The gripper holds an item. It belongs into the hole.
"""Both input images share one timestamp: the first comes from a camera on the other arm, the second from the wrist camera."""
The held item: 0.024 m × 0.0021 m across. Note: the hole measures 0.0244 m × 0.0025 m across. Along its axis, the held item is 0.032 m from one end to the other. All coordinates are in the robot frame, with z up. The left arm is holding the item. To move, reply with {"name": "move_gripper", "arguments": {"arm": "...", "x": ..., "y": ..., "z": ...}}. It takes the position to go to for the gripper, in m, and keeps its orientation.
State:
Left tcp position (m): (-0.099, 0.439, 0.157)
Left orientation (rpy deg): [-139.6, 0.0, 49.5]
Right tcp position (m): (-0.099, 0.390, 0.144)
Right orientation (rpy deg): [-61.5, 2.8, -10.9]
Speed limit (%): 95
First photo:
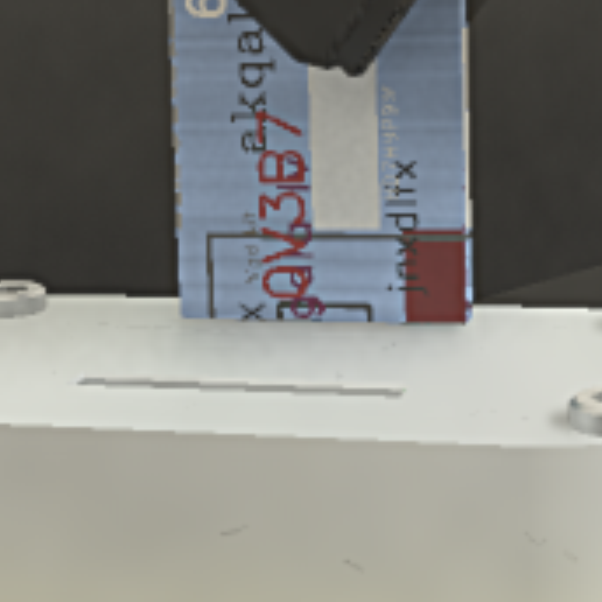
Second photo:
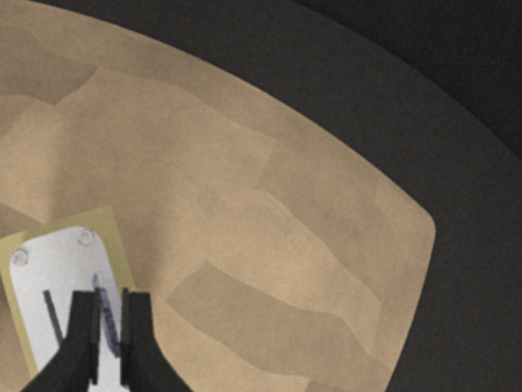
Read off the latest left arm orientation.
[-139.6, 0.0, 49.5]
